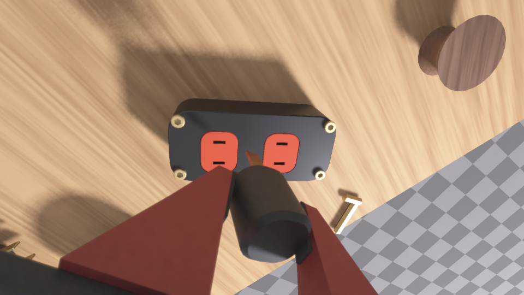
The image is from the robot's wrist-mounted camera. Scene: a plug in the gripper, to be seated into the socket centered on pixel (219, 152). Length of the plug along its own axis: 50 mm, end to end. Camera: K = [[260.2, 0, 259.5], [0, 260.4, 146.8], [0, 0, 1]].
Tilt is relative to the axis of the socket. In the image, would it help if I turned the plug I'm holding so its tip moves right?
Yes
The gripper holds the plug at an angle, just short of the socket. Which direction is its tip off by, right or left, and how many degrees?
Left, 7 degrees
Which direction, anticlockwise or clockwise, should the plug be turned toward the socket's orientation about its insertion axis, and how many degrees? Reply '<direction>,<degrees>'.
anticlockwise,22
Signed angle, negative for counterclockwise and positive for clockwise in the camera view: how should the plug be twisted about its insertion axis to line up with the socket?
-22°
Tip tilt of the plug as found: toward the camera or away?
As found, the tip is tilted 6° toward the camera.
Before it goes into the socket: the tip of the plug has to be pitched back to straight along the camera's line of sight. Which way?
Away from the lens
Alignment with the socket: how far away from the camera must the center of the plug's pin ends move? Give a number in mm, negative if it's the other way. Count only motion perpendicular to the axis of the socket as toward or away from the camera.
1
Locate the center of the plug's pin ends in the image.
(245,163)
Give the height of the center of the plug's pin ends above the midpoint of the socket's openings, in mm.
17 mm
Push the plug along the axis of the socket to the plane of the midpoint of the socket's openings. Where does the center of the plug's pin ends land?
(242,149)
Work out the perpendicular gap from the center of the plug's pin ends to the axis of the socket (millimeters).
13 mm
